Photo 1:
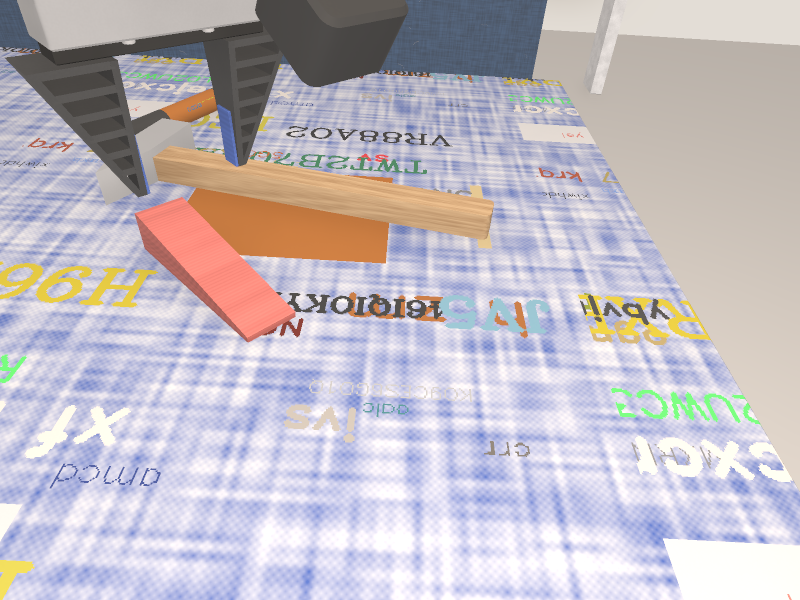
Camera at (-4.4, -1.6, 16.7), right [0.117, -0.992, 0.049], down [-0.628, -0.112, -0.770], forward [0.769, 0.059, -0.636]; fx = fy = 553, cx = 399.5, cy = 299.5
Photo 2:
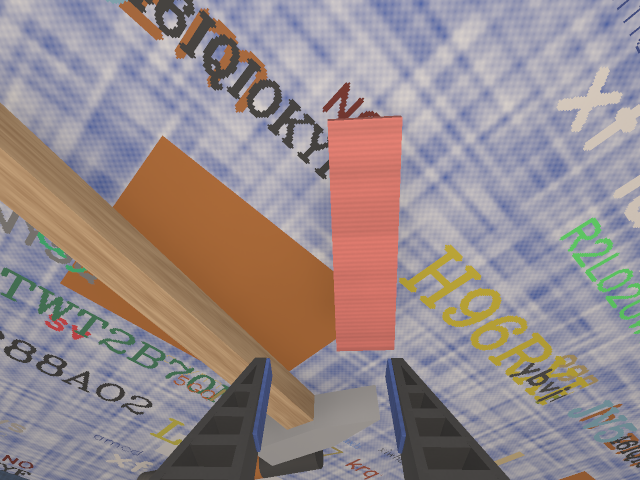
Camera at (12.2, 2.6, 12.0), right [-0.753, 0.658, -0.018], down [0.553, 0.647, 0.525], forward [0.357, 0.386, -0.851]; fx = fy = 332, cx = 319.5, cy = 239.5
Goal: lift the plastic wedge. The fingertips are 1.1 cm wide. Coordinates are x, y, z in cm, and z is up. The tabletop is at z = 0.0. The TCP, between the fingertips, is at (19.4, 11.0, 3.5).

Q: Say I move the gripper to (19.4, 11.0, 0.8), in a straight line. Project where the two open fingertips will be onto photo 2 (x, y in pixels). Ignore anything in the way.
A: (279, 317) and (377, 317)

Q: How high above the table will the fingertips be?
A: 0.8 cm

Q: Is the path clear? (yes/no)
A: no

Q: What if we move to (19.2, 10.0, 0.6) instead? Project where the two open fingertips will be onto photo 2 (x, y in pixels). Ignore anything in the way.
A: (267, 300) and (367, 300)

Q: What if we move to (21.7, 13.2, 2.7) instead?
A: (271, 395) and (368, 396)

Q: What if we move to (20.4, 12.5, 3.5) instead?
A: (278, 394) and (385, 394)

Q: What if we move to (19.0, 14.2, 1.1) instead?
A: (330, 353) and (423, 353)

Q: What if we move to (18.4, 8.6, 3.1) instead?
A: (244, 314) and (368, 314)

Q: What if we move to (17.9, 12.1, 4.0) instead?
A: (317, 377) and (437, 377)

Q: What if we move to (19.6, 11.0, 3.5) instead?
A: (267, 369) and (381, 369)

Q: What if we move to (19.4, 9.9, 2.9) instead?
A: (254, 340) and (367, 340)
